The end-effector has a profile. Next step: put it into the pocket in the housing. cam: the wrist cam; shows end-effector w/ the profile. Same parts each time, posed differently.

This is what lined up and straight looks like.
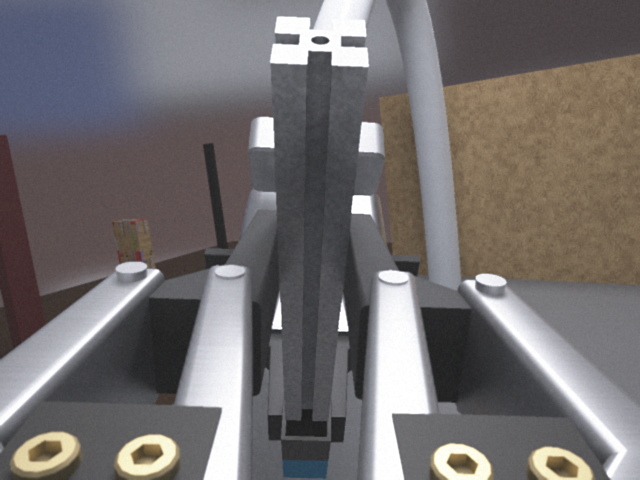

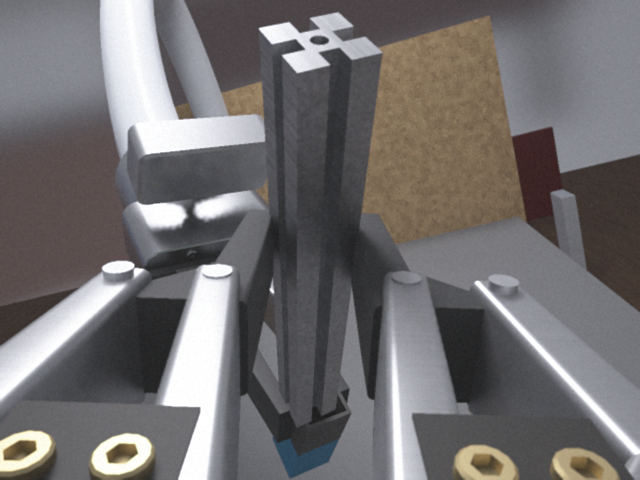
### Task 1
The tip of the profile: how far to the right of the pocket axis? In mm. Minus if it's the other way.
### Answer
-4.0

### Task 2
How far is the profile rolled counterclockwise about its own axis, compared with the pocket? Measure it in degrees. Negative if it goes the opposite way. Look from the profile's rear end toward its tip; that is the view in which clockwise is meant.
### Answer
0.5

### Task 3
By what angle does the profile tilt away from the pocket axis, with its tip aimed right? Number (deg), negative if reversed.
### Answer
7.1

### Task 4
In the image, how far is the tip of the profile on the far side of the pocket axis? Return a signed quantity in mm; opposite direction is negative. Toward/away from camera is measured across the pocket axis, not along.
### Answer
-5.3

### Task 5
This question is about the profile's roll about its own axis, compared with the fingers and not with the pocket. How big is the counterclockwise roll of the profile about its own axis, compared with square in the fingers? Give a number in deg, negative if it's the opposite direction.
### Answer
27.8

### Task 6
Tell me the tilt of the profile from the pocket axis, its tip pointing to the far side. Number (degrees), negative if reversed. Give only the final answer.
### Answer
7.4
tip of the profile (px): [307, 399]
